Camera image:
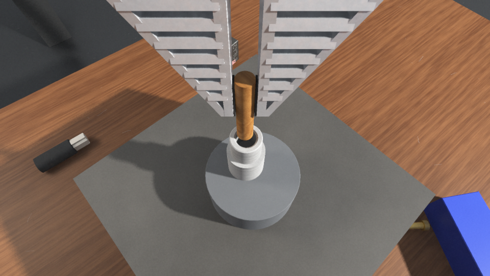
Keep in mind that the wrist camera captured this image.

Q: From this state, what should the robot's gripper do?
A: Move the gripped pin 2.2 mm nearer to the camera. Then push it straight in.
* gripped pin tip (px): [245, 133]
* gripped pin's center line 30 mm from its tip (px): [245, 92]
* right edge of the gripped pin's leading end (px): [253, 133]
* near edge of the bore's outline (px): [246, 146]
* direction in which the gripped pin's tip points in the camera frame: [0.00, 0.48, 0.88]
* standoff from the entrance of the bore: 0.2 mm
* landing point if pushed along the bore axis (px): [245, 133]
